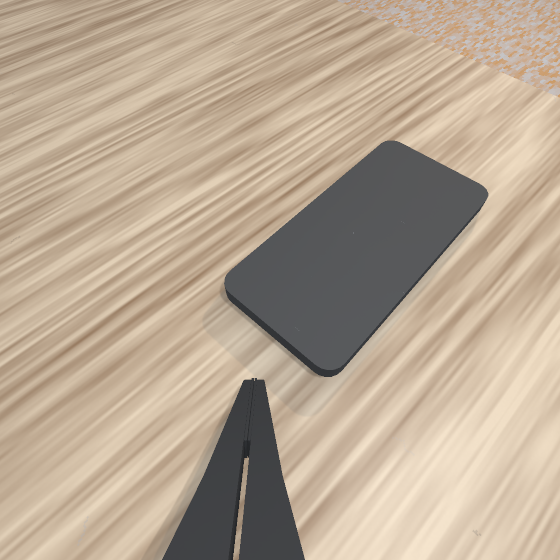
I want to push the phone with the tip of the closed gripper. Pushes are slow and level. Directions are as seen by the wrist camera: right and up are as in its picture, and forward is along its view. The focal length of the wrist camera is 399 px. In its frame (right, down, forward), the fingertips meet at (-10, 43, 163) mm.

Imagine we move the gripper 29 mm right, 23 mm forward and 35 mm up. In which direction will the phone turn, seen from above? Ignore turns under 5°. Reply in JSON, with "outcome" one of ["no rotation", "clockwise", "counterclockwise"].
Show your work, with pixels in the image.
The push goes from (254, 385) to (320, 297).
In the image, it goes mostly up.
The center of mass is at (364, 238).
The push's line passes through the center of mass.
Pushing up, through the center of mass, slides it with almost no turn.
Answer: {"outcome": "no rotation"}
